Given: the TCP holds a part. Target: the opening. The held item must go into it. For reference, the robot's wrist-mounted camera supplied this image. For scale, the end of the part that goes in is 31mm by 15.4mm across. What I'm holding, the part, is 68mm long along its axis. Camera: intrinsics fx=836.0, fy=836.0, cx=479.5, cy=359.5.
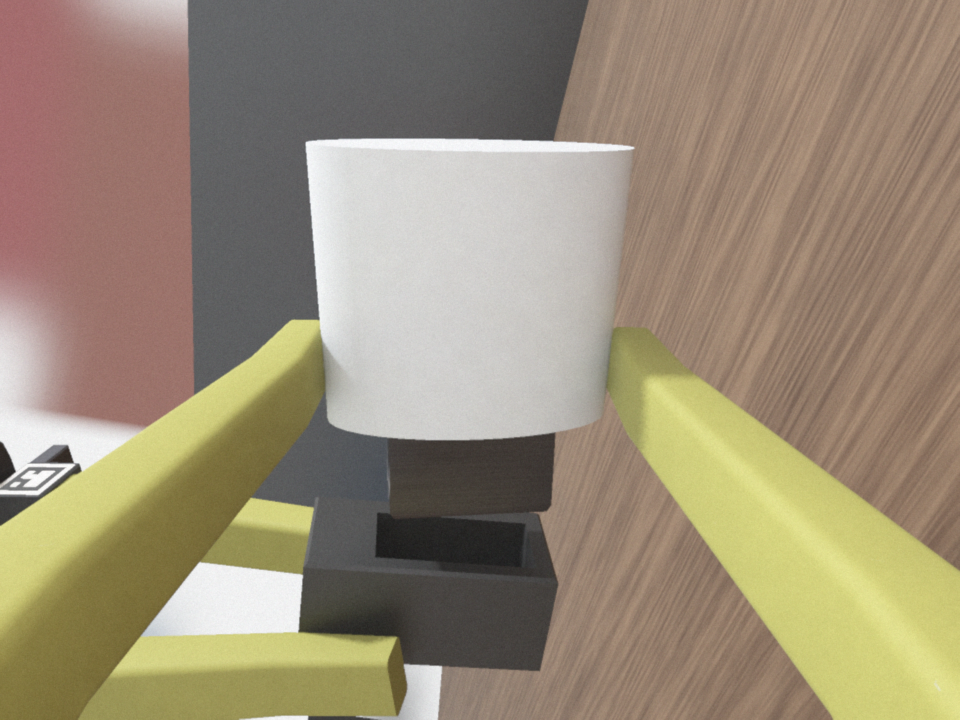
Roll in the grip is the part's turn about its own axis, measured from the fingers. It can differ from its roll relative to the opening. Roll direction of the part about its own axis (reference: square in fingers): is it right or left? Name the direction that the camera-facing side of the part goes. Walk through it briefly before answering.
Across its leading end, its midline runs from (392, 500) to (538, 493)
Square in the fingers, that would run from (392, 495) to (540, 498)
So it's rolled about 8° right
Final answer: Right

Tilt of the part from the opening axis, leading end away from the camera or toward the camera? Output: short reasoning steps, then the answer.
If it were straight, the part would be seen about 59° from end-on
It's seen about 62° from end-on
Its rear end leans 62 - 59 = 3° away from the camera, so its leading end points toward the camera
Final answer: Toward

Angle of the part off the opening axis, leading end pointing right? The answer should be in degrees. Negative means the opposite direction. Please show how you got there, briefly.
Leading end at (466, 497)
50 mm back along its center line: (471, 249)
If it were straight, that would be at (504, 255)
The difference has a component of 33.3 px left
At about 5.58 px/mm, that's 33.3 / 5.58 = 6.0 mm
Its rear end leans asin(6.0 / 50) = 7° that way, so its leading end points right
Final answer: 7

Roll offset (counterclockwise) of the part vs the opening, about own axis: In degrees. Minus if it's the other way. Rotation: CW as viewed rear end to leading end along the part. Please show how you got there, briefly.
Across its leading end, its midline runs from (392, 500) to (538, 493)
Matched to the opening, that would run from (392, 498) to (539, 495)
So it's rolled about 3° counterclockwise
Final answer: 3

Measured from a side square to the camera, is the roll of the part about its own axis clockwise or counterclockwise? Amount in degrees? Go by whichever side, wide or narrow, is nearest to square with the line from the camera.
Counterclockwise, 8°

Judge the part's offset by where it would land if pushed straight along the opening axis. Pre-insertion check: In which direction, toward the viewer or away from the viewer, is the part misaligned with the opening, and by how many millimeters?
Away from the viewer, 2.4 mm

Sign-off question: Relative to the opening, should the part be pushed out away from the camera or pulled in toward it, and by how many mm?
In toward the camera, 2.4 mm
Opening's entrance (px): (454, 539)
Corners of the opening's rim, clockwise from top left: (377, 512), (525, 523), (536, 568), (375, 557)
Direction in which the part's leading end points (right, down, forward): [-0.02, 0.95, 0.32]
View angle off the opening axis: 57°
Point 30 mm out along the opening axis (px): (475, 404)
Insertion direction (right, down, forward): [-0.14, 0.92, 0.36]

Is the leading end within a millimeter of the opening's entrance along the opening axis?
No
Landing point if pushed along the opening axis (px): (460, 533)
